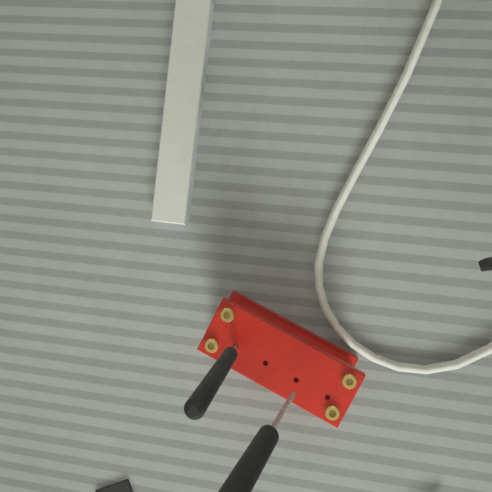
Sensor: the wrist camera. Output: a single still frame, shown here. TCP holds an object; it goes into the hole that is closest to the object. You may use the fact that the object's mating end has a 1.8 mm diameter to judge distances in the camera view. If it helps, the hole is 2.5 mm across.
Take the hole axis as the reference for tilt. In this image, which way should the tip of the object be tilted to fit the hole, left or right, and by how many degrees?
Left, 10 degrees
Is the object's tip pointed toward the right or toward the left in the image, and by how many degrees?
Toward the right, 10°
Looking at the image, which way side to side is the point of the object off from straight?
Right
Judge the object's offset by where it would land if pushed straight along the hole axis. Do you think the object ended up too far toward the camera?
Yes
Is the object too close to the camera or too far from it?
Too close
